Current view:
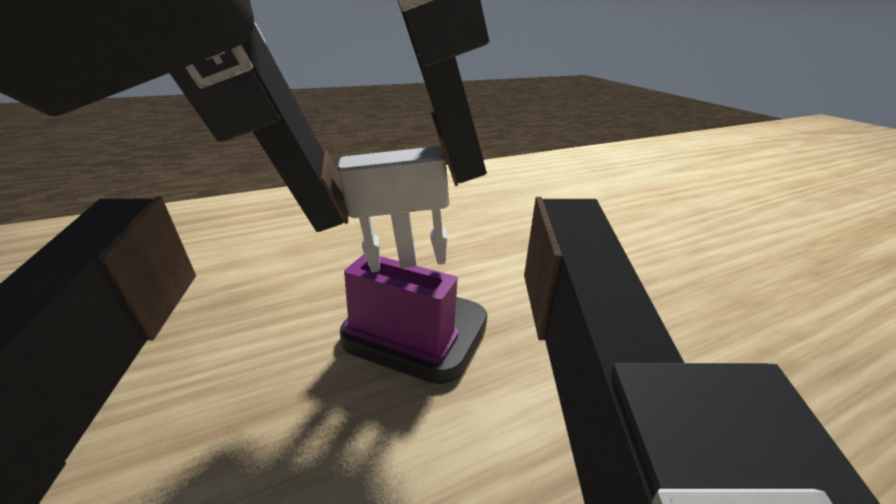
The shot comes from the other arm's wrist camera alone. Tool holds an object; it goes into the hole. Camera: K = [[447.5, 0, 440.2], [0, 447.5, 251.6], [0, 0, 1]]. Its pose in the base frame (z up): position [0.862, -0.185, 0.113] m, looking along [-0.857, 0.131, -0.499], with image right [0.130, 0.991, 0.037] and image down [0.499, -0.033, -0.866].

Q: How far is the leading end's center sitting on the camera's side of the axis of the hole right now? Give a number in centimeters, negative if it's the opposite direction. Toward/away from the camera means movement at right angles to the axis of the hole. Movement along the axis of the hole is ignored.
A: -0.30
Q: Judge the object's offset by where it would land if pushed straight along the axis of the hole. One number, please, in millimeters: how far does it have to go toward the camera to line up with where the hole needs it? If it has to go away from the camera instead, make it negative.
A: +3.0 mm
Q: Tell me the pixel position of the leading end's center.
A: (408, 262)
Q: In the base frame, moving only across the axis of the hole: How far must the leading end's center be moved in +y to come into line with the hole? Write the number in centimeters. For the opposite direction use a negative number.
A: -0.37
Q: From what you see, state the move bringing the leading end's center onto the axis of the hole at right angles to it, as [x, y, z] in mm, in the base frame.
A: [2.8, -3.7, 0.0]
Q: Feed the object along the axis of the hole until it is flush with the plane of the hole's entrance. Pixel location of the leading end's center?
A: (408, 270)
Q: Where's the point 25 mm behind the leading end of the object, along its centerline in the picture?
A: (400, 216)
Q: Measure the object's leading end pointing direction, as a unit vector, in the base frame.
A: [-0.15, 0.13, -0.98]
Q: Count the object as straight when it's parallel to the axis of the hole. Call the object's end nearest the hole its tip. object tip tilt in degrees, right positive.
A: 7
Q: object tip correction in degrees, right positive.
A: -7
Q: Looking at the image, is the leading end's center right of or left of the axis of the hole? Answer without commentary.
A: right
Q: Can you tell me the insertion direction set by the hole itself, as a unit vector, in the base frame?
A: [0.00, 0.00, -1.00]
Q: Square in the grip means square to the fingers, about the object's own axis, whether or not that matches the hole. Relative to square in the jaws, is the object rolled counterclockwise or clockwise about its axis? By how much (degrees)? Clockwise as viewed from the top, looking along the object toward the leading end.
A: clockwise, 3°
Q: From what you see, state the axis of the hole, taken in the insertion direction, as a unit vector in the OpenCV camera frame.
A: [-0.04, 0.87, 0.50]
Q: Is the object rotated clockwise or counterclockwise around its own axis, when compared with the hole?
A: counterclockwise
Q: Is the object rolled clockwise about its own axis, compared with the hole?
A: no
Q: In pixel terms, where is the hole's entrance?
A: (400, 274)
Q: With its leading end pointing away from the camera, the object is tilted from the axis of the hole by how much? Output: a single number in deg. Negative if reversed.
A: 9
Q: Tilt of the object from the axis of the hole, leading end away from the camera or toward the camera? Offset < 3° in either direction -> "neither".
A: away
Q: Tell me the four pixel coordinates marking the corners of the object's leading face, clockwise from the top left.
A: (372, 260), (444, 252), (445, 263), (371, 272)
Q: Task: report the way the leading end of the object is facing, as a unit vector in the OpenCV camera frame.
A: [0.08, 0.77, 0.64]
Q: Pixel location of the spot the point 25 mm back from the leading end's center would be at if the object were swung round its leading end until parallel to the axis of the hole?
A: (408, 211)
